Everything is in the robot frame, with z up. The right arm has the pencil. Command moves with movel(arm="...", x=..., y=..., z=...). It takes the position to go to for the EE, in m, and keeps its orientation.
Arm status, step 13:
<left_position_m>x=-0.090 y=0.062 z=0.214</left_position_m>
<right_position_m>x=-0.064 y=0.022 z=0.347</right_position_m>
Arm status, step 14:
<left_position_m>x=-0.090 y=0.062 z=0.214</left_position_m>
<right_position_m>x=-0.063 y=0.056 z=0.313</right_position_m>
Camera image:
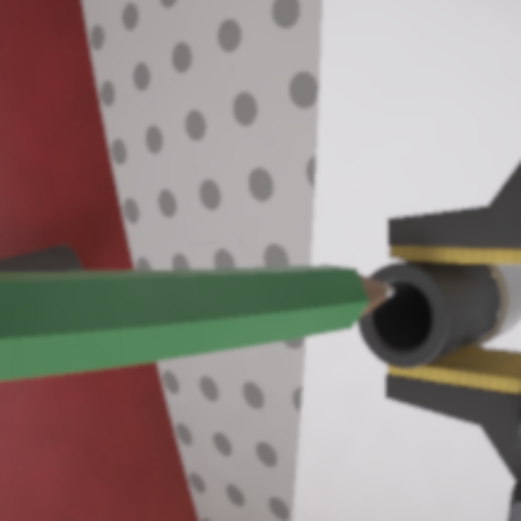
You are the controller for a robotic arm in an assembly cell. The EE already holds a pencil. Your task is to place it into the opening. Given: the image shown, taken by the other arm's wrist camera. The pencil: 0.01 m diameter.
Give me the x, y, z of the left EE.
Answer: x=-0.090 y=0.062 z=0.214
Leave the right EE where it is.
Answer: movel(arm="right", x=-0.063, y=0.056, z=0.313)
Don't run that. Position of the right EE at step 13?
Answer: x=-0.064 y=0.022 z=0.347
